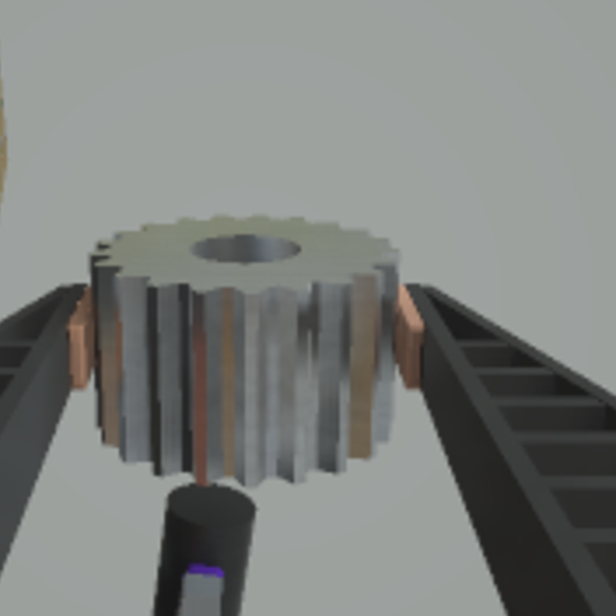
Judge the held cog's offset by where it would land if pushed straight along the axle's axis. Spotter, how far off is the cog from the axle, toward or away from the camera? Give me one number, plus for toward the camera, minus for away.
-1 mm
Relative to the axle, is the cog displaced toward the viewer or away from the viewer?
Away from the viewer
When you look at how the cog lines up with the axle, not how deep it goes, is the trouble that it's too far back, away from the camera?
Yes
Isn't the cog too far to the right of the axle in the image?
Yes
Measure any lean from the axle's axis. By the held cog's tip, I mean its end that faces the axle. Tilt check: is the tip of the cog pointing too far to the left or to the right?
right
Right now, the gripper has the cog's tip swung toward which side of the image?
Right
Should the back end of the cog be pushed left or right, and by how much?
Right, 8°
